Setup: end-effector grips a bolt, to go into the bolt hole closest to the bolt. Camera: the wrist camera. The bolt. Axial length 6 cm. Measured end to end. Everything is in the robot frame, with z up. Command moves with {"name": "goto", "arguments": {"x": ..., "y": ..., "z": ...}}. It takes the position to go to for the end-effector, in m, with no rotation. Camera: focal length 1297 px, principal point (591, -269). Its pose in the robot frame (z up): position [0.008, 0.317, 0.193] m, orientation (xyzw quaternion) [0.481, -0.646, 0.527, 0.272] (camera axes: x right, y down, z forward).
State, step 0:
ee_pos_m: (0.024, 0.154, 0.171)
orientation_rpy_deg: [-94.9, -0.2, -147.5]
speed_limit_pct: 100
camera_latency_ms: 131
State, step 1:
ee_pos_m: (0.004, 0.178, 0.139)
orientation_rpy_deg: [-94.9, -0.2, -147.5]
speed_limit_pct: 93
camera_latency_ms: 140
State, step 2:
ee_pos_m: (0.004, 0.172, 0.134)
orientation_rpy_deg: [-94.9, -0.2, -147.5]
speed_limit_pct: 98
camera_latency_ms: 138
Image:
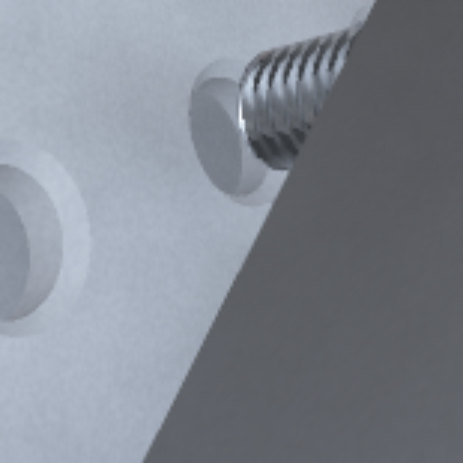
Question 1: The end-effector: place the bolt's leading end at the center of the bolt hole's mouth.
{"name": "goto", "arguments": {"x": 0.003, "y": 0.168, "z": 0.125}}
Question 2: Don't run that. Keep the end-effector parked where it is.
{"name": "goto", "arguments": {"x": 0.004, "y": 0.172, "z": 0.134}}
